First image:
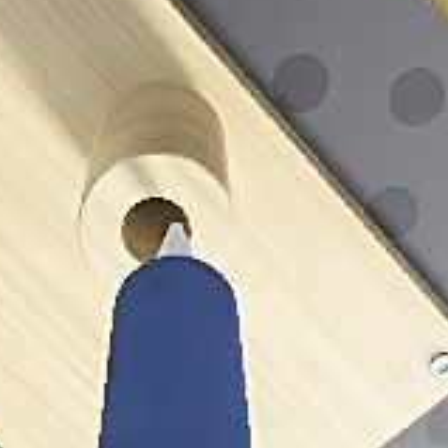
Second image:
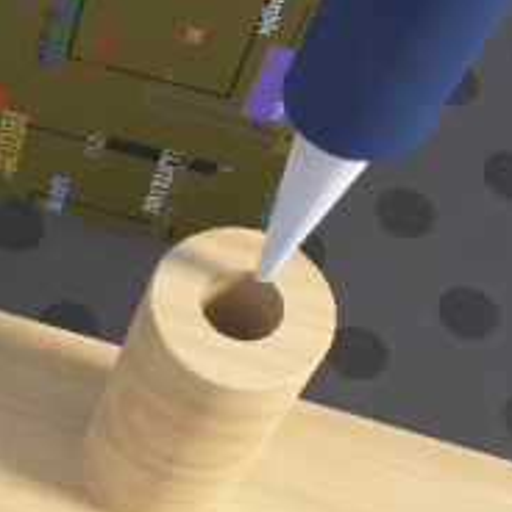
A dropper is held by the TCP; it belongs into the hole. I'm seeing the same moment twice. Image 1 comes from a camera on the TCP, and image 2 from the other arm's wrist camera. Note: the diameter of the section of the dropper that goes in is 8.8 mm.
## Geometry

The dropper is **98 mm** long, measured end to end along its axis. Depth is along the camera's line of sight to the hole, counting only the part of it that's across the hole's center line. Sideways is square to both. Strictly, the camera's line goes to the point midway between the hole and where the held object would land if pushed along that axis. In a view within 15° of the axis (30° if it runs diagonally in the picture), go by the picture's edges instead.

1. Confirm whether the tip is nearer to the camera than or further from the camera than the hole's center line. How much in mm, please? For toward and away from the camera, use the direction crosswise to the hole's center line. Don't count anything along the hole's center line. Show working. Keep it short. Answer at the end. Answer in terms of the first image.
The first image: tip at x=176, y=229, hole at x=156, y=232
The second image: tip at x=262, y=276, hole at x=242, y=304
Let g be the gap along the axis, d the offset away from the first image's camera, and s the offset to the right in the first image
s ≈ 2.6 mm
In the first image it looks -0.5 mm out along the axis: 0.32 g + 0.95 d - 0.02 s = -0.5
In the second image it looks 3.7 mm out along the axis: 0.58 g - 0.45 d + 0.67 s = 3.7
Solving: g = 2.4 mm, d = -1.3 mm
Answer: 1.3 mm nearer
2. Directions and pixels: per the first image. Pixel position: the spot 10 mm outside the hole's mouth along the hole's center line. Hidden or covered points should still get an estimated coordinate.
x=155, y=258
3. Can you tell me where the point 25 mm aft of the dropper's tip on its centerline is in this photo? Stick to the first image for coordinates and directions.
x=175, y=300
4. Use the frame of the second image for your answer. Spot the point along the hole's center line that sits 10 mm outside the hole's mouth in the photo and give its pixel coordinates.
x=269, y=254
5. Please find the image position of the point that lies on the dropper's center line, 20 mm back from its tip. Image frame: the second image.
x=322, y=163
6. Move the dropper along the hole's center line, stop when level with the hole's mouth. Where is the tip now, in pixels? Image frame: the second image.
x=256, y=287
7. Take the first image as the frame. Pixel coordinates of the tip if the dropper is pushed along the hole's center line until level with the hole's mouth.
x=176, y=223
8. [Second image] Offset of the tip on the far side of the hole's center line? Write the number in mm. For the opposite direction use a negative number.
2.9
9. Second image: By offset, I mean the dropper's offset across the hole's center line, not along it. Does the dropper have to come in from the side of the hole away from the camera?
Yes
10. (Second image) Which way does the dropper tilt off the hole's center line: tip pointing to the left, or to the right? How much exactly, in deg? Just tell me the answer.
0°
